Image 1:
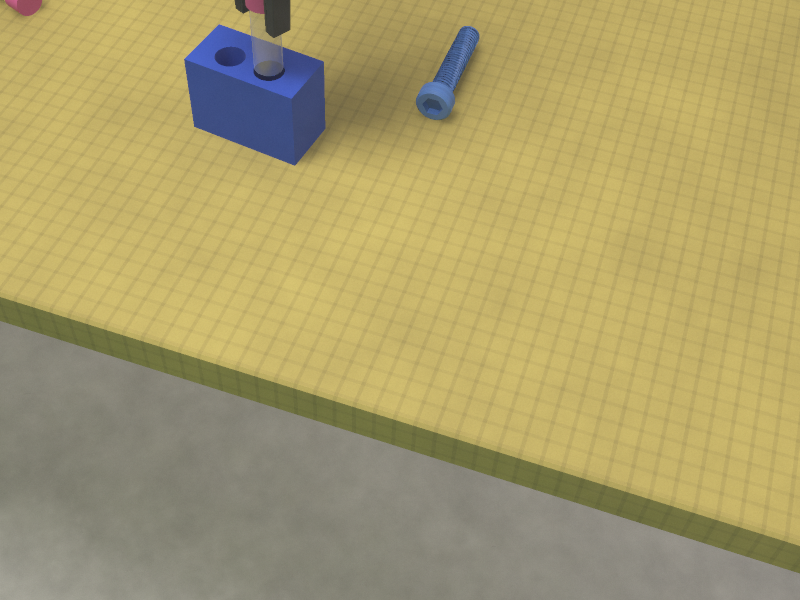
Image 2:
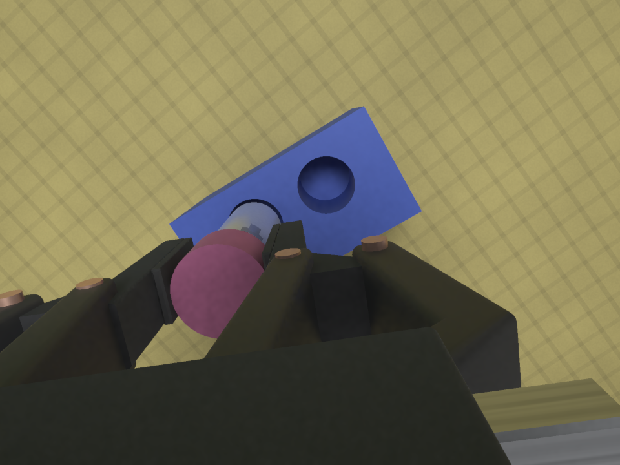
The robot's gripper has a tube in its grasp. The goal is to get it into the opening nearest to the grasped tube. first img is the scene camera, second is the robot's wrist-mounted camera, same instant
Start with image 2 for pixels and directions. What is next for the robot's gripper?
It's lined up and straight, so guide it straight in.
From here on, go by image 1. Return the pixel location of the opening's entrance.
(269, 70)
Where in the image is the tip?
(268, 67)
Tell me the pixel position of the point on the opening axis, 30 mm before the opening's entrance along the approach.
(266, 30)
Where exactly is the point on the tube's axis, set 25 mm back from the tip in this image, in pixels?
(266, 34)
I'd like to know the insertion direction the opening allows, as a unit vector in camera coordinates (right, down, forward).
[-0.04, 0.63, 0.78]
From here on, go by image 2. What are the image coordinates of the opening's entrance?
(255, 226)
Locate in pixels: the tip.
(255, 228)
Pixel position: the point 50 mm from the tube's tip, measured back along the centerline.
(229, 275)
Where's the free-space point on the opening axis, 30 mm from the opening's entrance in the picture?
(242, 250)
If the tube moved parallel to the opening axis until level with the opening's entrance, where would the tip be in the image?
(255, 226)
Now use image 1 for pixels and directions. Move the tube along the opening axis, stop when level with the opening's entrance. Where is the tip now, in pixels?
(269, 70)
